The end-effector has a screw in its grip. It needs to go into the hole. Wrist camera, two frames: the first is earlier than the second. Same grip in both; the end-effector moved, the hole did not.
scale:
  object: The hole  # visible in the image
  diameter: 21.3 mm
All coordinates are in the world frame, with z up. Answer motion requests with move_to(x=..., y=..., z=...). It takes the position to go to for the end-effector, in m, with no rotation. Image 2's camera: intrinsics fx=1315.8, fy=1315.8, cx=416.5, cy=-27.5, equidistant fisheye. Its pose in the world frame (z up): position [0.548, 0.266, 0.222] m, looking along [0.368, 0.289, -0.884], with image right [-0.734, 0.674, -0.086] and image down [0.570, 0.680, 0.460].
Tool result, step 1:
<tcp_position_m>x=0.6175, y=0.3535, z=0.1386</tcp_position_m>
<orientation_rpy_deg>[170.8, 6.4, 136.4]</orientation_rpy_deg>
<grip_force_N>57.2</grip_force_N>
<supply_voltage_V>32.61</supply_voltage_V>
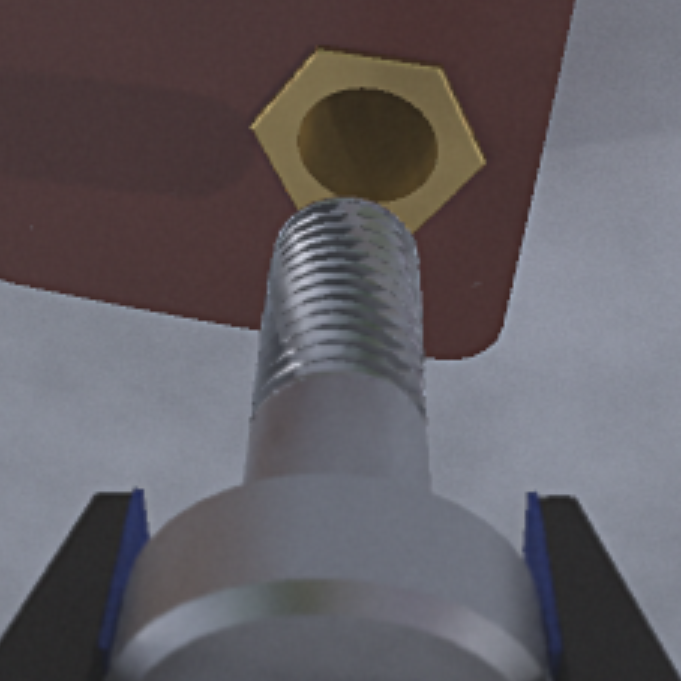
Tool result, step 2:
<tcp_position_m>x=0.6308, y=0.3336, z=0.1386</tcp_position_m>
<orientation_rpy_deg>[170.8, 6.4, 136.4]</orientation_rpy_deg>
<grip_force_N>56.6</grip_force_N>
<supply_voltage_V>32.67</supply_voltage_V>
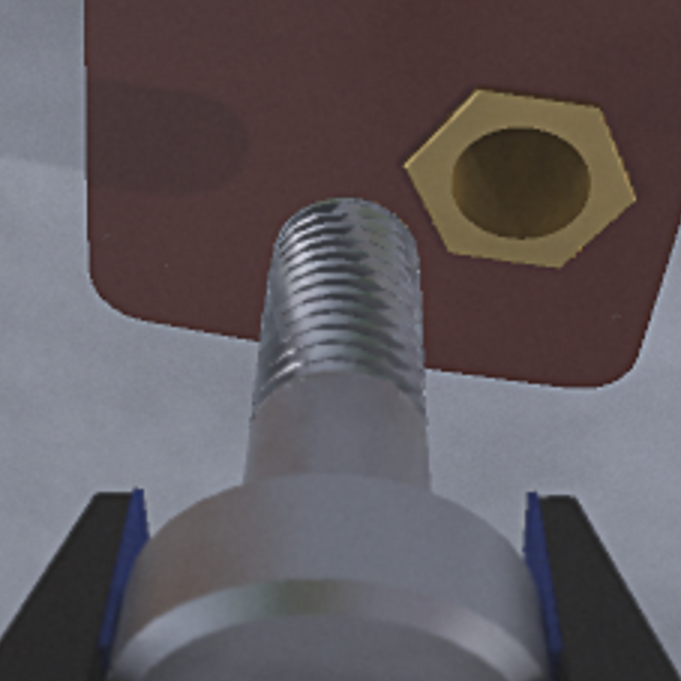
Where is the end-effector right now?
x=0.6308, y=0.3336, z=0.1386
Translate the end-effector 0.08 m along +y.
move_to(x=0.6308, y=0.4136, z=0.1386)
